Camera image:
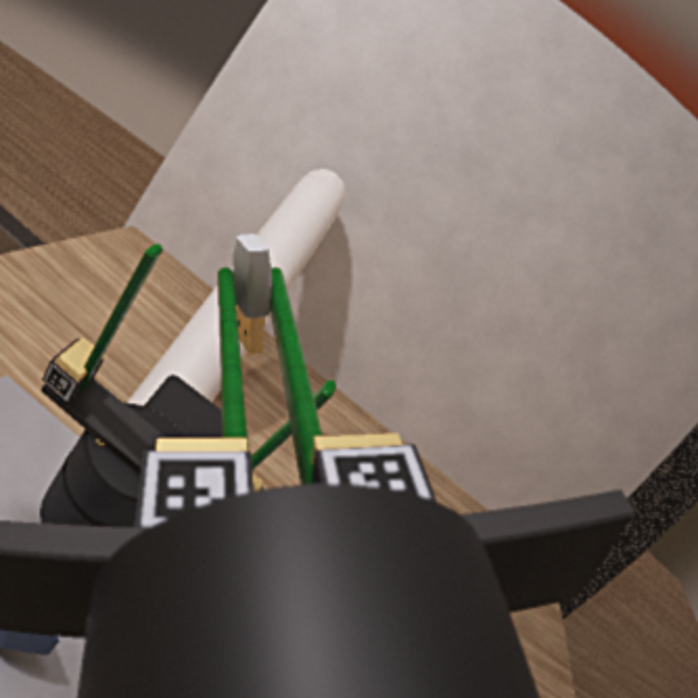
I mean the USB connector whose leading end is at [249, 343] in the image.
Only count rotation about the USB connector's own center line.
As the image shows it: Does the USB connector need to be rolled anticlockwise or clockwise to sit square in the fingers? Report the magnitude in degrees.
16° clockwise
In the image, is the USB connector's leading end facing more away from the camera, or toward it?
Away
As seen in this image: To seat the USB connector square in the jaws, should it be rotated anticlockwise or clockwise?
Clockwise
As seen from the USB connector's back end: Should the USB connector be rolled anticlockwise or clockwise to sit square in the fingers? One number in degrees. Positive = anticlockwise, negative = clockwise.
-16
